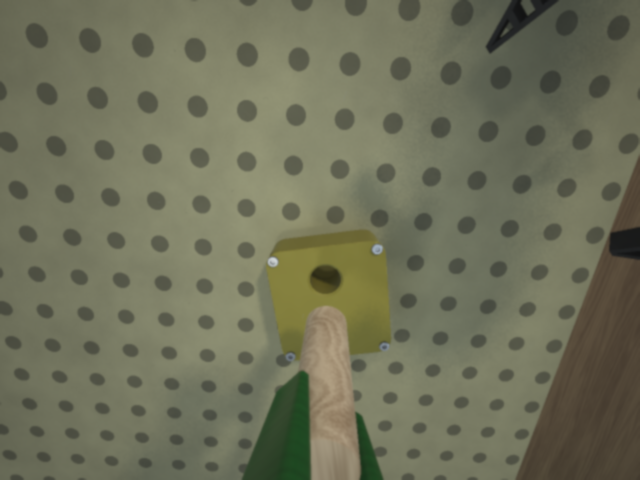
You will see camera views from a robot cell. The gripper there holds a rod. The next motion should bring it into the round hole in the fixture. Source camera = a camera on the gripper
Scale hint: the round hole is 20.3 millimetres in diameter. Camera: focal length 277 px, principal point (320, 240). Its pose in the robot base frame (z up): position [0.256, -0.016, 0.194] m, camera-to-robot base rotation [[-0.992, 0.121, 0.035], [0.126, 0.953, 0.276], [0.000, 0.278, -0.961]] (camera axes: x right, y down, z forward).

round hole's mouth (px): (325, 280)

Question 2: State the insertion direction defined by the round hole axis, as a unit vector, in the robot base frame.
[0.00, 0.00, -1.00]

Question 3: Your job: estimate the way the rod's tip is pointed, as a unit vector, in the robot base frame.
[-0.04, 0.04, -1.00]
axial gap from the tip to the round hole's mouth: 45.5 mm

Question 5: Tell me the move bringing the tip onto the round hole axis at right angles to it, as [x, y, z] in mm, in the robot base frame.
[-0.8, -2.3, 0.0]
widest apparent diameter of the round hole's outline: 31 px
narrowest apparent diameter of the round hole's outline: 29 px
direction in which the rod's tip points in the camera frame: [0.04, -0.25, 0.97]
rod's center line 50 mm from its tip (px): (323, 410)
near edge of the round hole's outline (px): (324, 266)
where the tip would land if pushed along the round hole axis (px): (324, 284)

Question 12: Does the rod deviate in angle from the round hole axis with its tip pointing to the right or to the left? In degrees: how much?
right, 2 deg

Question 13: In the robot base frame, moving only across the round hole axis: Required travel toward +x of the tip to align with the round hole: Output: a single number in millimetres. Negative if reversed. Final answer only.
-0.8

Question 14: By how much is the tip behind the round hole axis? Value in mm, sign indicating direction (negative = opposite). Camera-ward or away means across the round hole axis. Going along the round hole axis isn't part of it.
2.4

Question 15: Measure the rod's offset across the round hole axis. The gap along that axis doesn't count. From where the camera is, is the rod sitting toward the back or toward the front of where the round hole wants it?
back

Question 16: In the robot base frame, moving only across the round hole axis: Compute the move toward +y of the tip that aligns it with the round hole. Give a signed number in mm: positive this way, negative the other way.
-2.3
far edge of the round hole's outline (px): (326, 295)

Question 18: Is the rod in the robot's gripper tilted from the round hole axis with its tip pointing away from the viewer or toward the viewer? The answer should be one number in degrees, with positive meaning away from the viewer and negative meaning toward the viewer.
2

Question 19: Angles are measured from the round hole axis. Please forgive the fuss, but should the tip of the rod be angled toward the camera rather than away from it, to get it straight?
Yes
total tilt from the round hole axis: 3 deg
